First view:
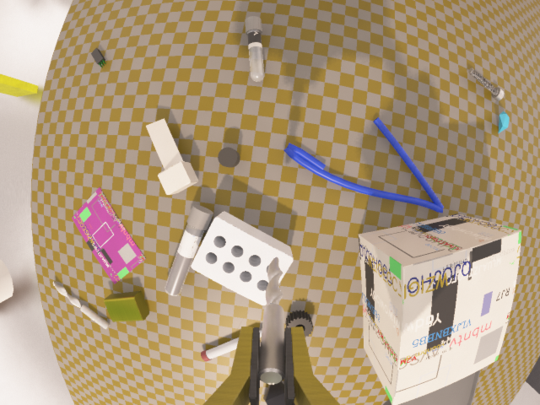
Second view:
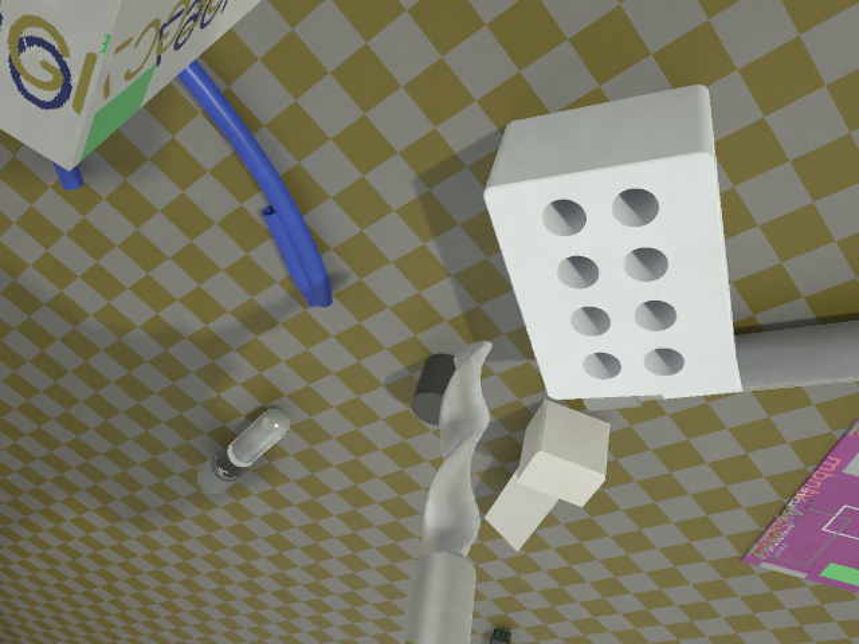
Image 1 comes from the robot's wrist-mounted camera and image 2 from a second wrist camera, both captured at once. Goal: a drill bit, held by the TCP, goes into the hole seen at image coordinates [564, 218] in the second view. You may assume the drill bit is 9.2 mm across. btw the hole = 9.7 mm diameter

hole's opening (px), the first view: [272, 269]
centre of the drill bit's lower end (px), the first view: [275, 263]
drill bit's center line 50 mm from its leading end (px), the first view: [273, 311]
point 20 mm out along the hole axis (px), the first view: [272, 279]
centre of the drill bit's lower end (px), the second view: [472, 352]
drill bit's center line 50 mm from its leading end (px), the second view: [444, 571]
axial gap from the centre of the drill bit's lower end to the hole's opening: 34.3 mm
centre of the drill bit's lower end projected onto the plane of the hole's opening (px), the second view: [501, 250]
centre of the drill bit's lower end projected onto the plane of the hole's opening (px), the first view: [275, 248]
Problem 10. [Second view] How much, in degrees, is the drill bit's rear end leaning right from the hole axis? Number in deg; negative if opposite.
6
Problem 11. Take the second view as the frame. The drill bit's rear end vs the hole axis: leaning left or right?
right
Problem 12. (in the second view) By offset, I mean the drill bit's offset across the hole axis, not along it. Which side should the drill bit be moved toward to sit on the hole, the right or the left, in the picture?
right
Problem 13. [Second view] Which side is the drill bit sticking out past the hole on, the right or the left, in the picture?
left
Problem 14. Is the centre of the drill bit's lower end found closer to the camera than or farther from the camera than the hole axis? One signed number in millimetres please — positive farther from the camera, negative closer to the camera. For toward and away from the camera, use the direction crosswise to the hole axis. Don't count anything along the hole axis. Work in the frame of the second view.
12.6
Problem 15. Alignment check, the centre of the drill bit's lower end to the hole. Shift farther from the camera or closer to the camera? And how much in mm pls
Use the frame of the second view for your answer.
closer, 12.6 mm
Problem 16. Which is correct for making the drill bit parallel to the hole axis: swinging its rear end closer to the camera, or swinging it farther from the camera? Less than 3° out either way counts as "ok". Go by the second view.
farther
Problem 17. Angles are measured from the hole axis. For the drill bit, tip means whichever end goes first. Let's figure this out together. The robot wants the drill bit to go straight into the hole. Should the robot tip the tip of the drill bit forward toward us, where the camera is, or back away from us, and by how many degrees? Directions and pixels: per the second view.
Forward toward us, 5 degrees.
